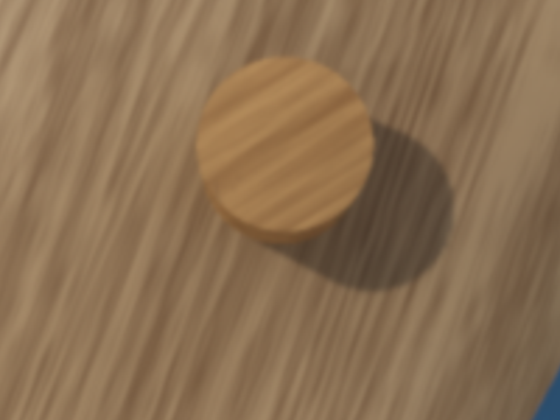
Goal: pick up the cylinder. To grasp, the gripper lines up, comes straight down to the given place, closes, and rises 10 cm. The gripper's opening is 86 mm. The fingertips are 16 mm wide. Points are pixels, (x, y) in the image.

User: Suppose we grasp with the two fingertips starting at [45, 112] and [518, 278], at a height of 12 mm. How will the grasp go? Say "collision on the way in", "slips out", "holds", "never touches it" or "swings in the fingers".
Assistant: holds
